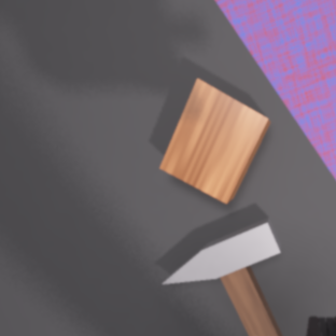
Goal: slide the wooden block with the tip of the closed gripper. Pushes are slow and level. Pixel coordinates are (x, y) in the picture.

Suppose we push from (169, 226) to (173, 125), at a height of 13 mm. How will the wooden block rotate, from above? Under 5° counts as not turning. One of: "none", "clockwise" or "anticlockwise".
clockwise
